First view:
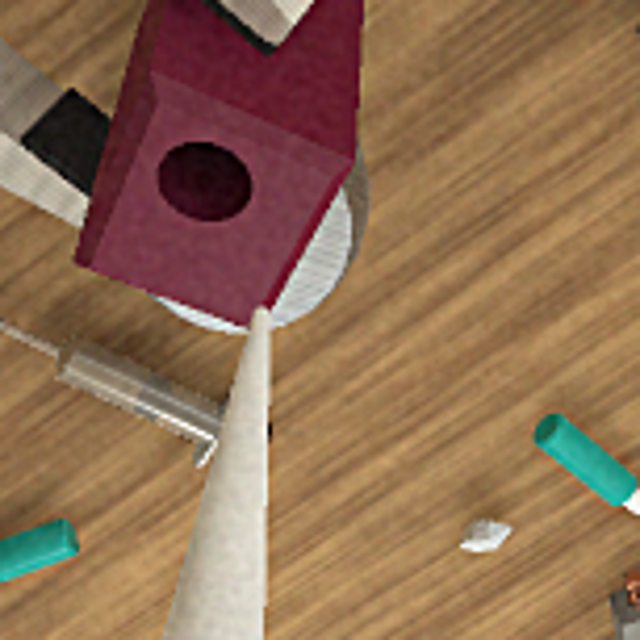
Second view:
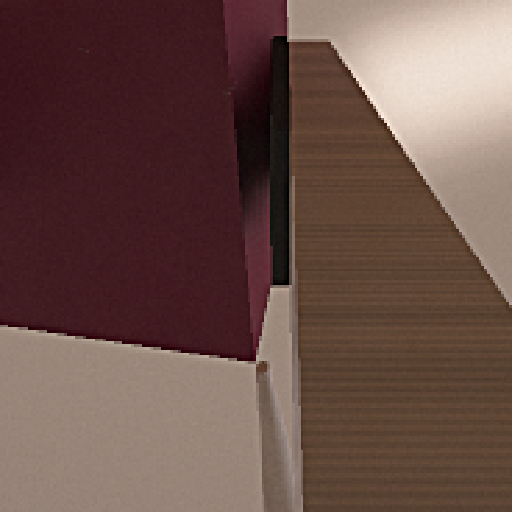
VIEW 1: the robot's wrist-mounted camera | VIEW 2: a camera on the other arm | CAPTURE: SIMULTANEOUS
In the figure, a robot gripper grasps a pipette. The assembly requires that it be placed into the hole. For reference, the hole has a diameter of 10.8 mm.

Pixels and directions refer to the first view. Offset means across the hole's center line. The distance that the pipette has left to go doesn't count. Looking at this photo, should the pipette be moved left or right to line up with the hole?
It should be moved left.

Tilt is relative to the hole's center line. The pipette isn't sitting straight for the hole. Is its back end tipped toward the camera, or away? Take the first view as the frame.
Toward

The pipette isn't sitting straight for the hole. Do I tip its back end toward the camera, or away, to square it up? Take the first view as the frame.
Away

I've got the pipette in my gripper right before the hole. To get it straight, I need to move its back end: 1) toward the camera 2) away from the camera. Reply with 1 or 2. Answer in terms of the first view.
2

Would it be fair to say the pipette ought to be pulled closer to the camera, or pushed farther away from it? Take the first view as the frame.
pushed

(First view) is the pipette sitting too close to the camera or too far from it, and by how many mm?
too close to the camera, 4 mm
